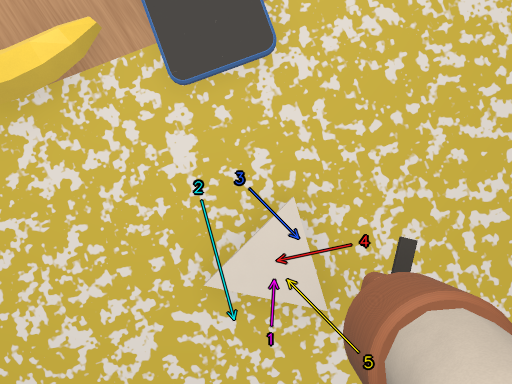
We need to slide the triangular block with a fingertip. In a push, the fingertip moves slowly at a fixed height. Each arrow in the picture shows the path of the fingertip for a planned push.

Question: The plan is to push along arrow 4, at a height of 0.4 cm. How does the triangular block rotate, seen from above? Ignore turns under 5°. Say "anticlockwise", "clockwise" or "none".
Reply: none
